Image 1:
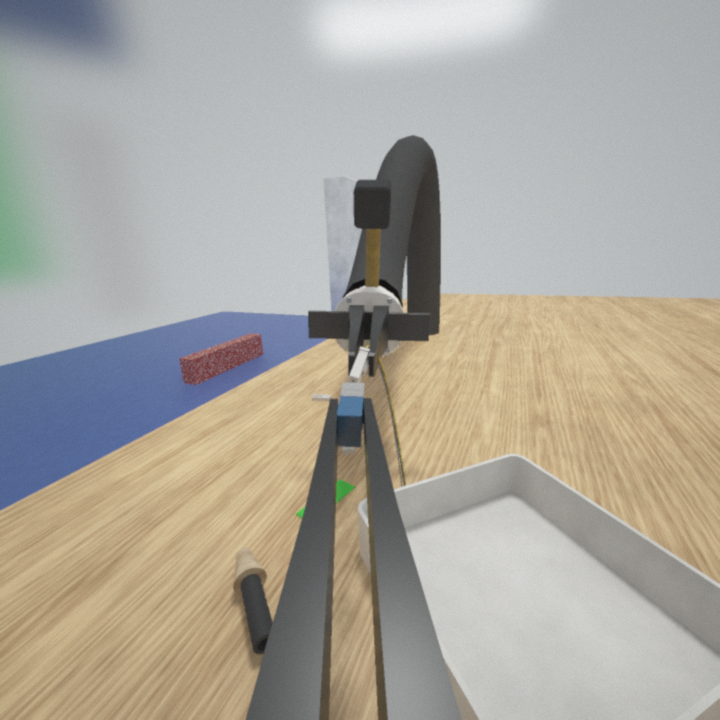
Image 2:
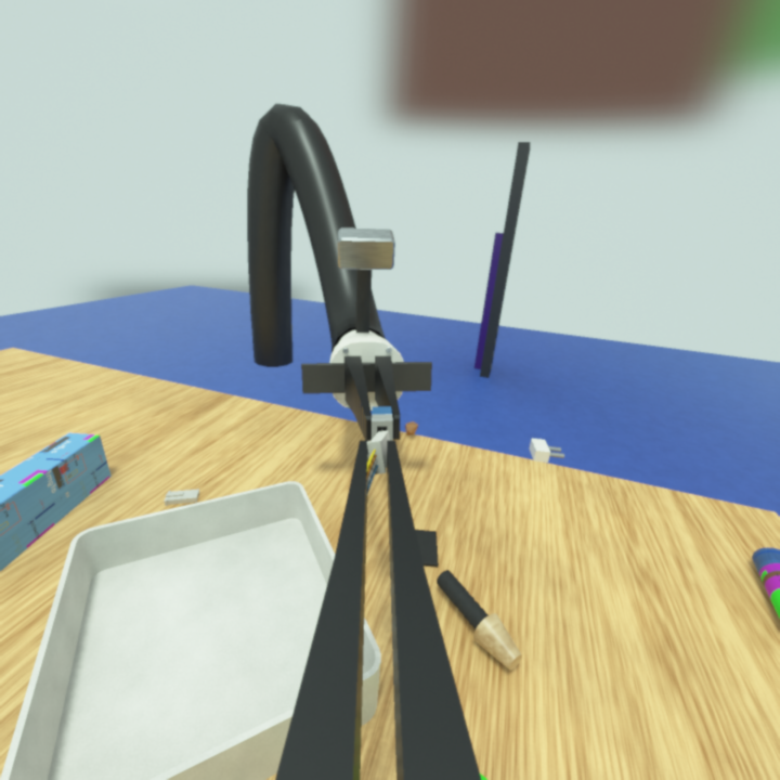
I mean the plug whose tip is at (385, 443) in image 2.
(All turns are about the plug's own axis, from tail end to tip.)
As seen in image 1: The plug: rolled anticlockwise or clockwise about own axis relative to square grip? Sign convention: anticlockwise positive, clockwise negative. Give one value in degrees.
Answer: -10
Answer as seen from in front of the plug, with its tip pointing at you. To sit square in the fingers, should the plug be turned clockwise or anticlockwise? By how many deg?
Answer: 10° anticlockwise
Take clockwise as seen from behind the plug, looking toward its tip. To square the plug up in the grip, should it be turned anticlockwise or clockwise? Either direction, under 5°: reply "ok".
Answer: Clockwise
